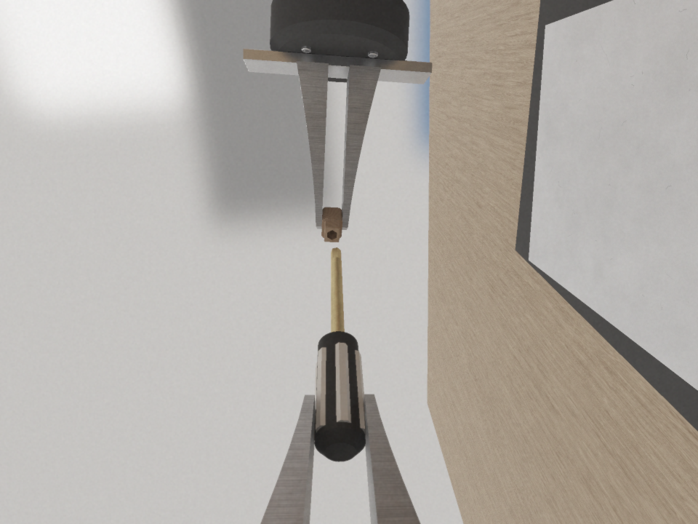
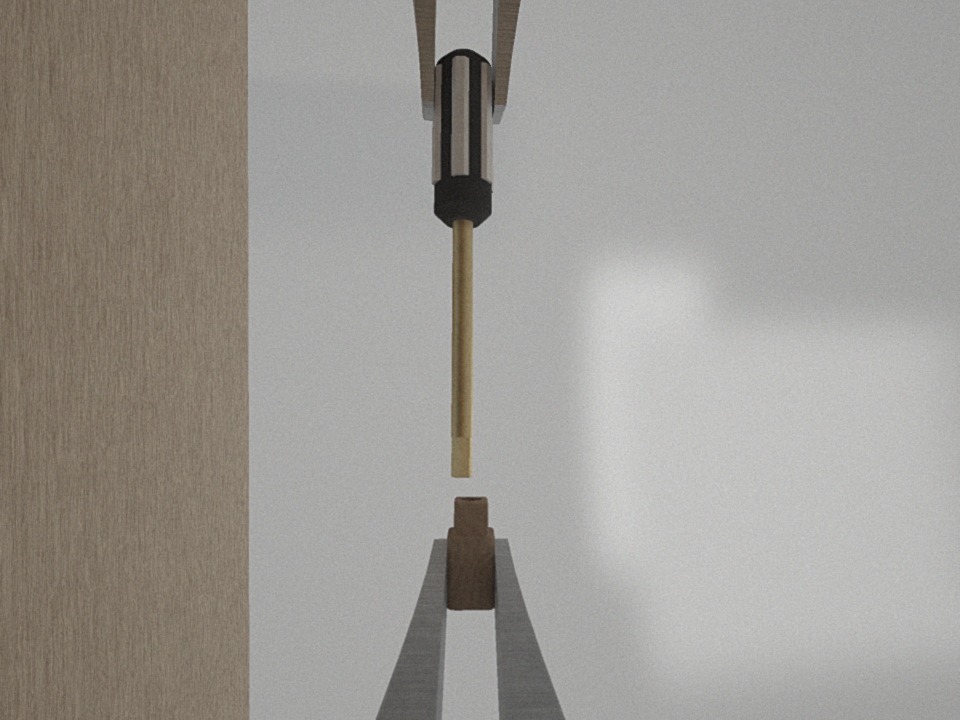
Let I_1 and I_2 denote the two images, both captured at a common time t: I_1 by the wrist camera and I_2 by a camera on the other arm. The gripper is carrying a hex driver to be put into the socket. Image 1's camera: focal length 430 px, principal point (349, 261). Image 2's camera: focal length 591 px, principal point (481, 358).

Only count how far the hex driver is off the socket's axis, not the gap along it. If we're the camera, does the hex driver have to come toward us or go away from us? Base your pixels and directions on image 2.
toward us
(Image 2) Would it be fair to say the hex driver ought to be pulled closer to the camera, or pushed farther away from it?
pulled
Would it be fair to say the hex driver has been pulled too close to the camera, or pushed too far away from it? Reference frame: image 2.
pushed
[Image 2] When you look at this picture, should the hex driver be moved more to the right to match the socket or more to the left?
right
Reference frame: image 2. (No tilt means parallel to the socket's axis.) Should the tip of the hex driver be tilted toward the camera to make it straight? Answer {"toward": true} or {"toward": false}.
{"toward": false}
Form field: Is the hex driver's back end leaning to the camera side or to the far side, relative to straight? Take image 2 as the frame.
The back end leans 4° to the far side.
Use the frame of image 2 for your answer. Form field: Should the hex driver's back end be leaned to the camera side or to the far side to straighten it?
The back end should be leaned 4° to the camera side.
